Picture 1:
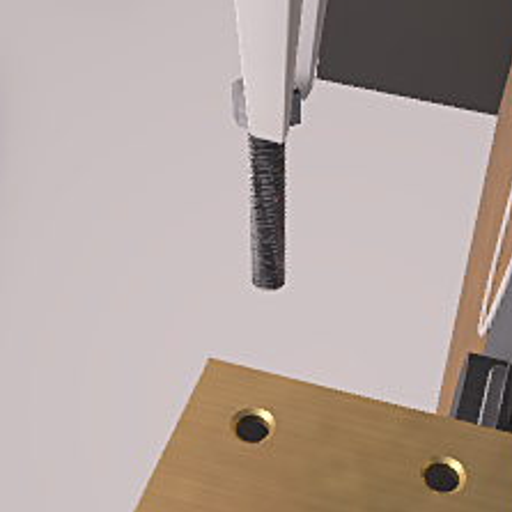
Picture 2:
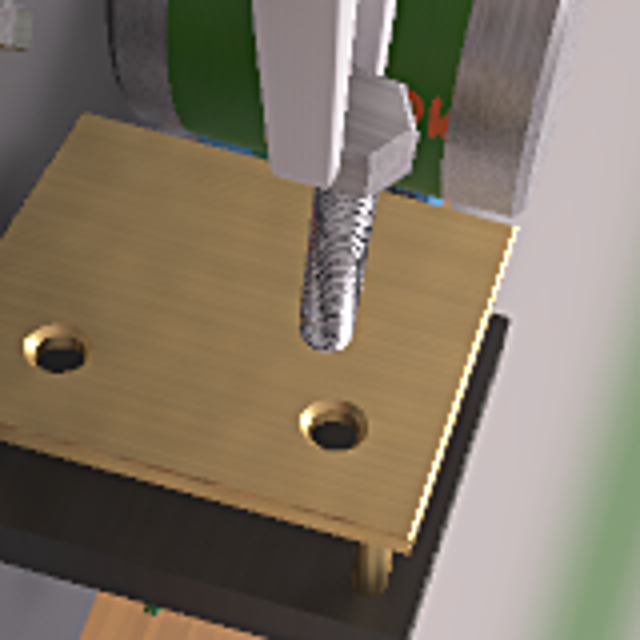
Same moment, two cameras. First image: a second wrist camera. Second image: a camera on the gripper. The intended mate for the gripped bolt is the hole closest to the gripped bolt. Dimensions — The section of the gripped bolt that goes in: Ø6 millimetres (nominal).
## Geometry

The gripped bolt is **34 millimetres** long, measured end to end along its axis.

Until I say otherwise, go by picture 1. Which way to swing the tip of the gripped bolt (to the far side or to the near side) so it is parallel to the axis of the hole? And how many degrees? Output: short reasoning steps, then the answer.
If it were straight, the gripped bolt would be seen about 48° from end-on
It's seen about 59° from end-on
Its rear end leans 59 - 48 = 11° to the far side, so its tip points to the near side
Answer: 11 degrees to the far side

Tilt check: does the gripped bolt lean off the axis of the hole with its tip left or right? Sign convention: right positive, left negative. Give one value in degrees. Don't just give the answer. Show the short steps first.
Tip at (268, 282)
20 mm back along its center line: (267, 173)
If it were straight, that would be at (271, 186)
The difference has a component of 3.9 px left
At about 6.39 px/mm, that's 3.9 / 6.39 = 0.6 mm
Its rear end leans asin(0.6 / 20) = 2° that way, so its tip points right
Answer: 2

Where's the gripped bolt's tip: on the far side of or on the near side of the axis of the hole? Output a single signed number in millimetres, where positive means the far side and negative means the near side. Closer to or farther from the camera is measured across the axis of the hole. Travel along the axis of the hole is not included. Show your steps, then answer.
Picture 1: tip at (268, 282), hole at (252, 425)
Picture 2: tip at (325, 330), hole at (334, 425)
Let g be the gap along the axis, d the offset away from picture 1's camera, and s the offset to the right in picture 1
s ≈ 2.6 mm
In picture 1 it looks 25.1 mm out along the axis: 0.6 g + 0.8 d - 0.01 s = 25.1
In picture 2 it looks 10.0 mm out along the axis: 0.65 g - 0.76 d - 0.05 s = 10.0
Solving: g = 27.9 mm, d = 10.5 mm
Answer: 10.5

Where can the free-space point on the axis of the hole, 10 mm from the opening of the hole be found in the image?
(252, 393)

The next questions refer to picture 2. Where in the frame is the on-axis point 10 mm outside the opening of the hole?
(339, 372)

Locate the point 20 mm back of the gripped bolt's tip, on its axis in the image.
(343, 212)

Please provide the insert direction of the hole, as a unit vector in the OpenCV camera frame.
[-0.09, 0.51, 0.86]

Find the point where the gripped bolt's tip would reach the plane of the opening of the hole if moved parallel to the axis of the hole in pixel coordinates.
(314, 488)

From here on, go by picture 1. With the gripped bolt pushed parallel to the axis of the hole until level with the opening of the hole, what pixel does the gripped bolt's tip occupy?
(266, 384)
